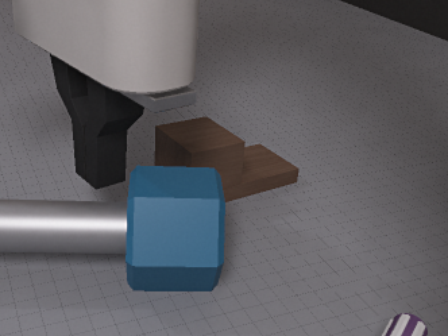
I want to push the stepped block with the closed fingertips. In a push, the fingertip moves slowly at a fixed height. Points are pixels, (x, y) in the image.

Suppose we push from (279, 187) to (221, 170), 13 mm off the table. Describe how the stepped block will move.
It slides, and turns clockwise by about 10° (seen from above).
